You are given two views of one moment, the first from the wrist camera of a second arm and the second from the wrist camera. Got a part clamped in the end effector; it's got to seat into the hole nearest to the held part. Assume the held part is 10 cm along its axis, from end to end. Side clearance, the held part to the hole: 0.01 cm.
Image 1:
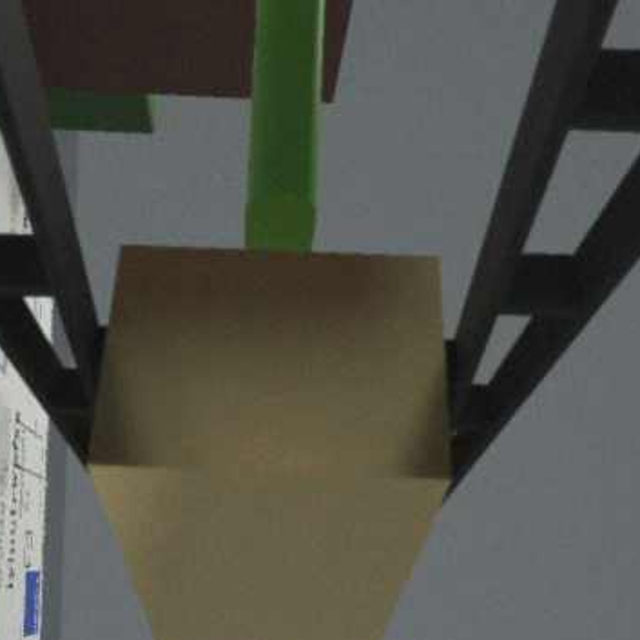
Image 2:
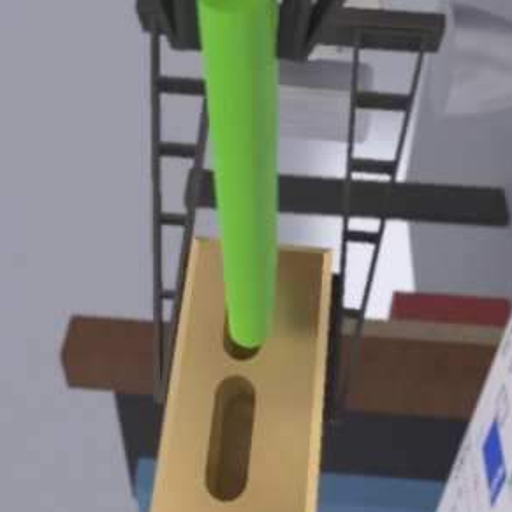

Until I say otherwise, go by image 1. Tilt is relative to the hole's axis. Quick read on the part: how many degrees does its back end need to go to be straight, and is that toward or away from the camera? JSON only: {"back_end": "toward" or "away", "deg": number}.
{"back_end": "away", "deg": 12.6}
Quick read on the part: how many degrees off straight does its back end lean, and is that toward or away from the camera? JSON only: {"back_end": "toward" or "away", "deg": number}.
{"back_end": "toward", "deg": 12.6}
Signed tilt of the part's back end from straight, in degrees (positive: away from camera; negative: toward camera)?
-12.6°
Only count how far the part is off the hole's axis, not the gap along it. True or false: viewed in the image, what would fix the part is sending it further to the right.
True
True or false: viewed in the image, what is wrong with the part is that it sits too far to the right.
False
